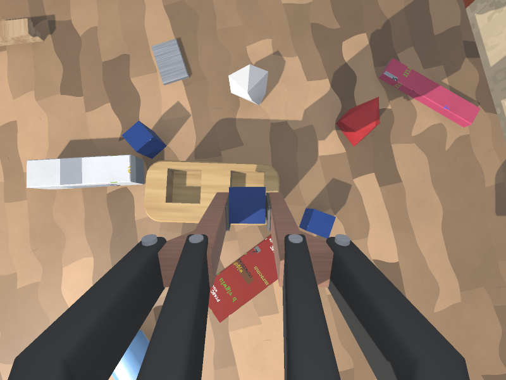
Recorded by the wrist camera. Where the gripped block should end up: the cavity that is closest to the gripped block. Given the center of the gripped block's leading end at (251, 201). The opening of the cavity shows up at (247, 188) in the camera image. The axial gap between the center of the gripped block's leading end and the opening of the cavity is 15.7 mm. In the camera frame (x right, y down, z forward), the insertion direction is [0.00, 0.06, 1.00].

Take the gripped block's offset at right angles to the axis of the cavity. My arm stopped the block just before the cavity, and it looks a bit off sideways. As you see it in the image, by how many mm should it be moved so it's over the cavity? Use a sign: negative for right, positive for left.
+2.8 mm
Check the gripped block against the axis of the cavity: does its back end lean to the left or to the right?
Left
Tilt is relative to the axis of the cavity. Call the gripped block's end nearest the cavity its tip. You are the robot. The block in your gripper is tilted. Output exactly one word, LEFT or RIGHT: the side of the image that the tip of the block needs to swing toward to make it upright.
LEFT
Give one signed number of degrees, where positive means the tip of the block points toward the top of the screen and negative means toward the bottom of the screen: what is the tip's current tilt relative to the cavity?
4.8
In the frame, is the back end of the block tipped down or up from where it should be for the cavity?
down
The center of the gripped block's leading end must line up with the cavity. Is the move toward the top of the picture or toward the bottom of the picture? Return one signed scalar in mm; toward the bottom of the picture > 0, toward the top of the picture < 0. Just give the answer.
-9.2
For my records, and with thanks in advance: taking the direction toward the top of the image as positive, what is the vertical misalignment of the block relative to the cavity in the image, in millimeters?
-9.2 mm
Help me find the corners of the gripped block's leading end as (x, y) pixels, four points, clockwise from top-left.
(236, 186), (265, 186), (265, 216), (236, 215)
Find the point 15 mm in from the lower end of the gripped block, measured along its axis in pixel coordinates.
(249, 203)
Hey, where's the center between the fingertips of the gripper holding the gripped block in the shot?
(248, 203)
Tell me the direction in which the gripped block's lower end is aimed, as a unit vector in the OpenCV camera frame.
[0.07, -0.02, 1.00]
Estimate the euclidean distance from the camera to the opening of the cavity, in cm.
14.6 cm
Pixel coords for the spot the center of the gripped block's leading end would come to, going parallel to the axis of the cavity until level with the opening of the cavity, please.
(251, 201)
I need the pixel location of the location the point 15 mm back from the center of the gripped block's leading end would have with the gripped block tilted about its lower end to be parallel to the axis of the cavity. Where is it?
(250, 201)
